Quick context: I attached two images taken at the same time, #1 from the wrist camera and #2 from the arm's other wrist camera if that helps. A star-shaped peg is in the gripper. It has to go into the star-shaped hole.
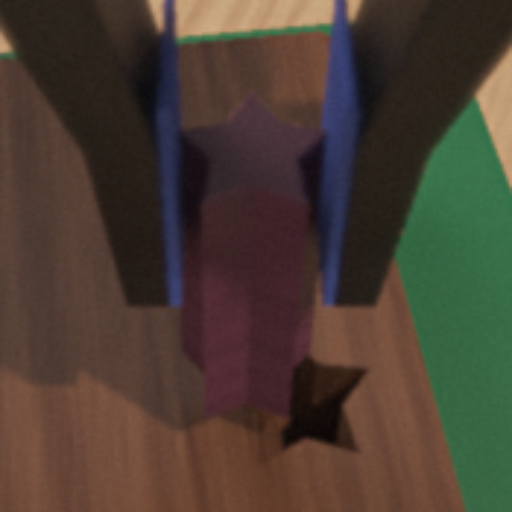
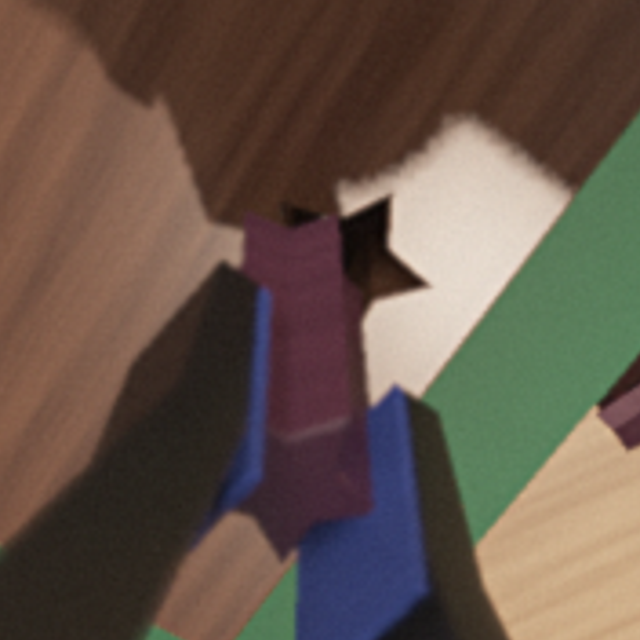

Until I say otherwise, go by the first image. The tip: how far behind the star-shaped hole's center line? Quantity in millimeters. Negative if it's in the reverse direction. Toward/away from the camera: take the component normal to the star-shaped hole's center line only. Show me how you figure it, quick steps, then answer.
The first image: tip at (245, 371), star-shaped hole at (298, 397)
The second image: tip at (288, 267), star-shaped hole at (340, 266)
Let g be the gap along the axis, d the offset away from the first image's camera, and s the offset to the right in the first image
s ≈ -6.0 mm
In the first image it looks 2.1 mm out along the axis: 0.5 g + 0.86 d + 0.04 s = 2.1
In the second image it looks -0.2 mm out along the axis: 0.45 g - 0.62 d + 0.65 s = -0.2
Solving: g = 6.6 mm, d = -1.1 mm
=> -1.1
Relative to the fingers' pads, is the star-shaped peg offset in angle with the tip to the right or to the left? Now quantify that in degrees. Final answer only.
0°
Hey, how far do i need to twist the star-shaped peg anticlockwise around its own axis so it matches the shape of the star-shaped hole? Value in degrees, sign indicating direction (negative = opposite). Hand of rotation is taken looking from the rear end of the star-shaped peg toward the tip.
7
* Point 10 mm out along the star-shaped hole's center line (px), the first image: (302, 349)
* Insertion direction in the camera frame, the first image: [0.02, 0.63, 0.77]
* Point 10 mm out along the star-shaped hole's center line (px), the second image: (343, 314)
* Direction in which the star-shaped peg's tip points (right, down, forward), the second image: [0.10, -0.40, 0.91]
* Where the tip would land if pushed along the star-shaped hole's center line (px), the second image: (289, 237)
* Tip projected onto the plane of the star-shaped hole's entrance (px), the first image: (244, 402)
